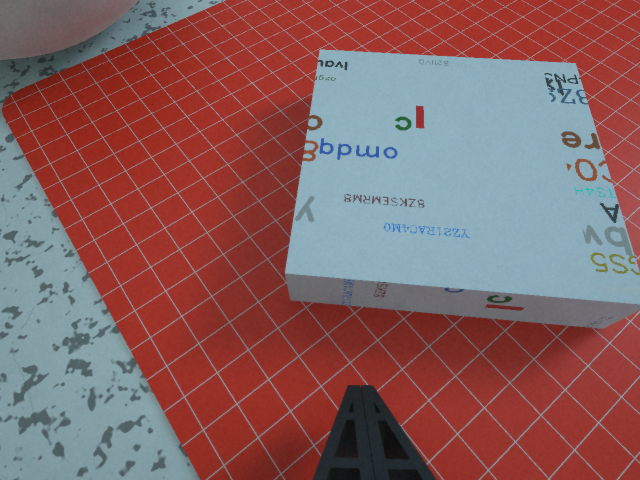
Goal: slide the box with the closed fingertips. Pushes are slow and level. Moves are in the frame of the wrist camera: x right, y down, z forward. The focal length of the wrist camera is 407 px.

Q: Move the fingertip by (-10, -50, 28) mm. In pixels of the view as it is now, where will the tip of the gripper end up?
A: (325, 232)

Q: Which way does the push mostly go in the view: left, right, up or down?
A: up

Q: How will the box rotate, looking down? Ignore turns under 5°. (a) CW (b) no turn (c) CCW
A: a

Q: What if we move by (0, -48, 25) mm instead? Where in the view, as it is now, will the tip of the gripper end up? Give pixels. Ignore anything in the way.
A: (353, 237)

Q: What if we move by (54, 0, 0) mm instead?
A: (540, 397)
